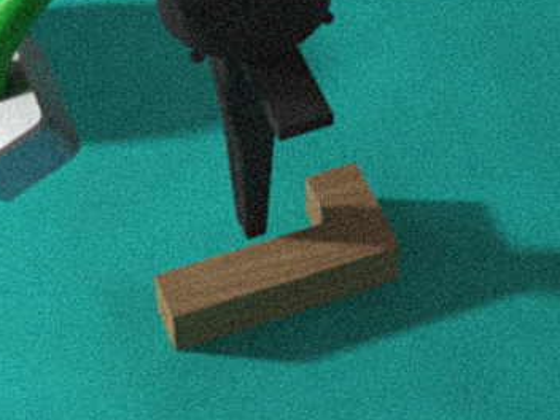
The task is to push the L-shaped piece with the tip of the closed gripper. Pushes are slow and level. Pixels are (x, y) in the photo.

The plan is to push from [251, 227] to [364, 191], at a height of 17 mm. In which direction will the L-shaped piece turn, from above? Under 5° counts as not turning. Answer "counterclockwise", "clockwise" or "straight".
clockwise
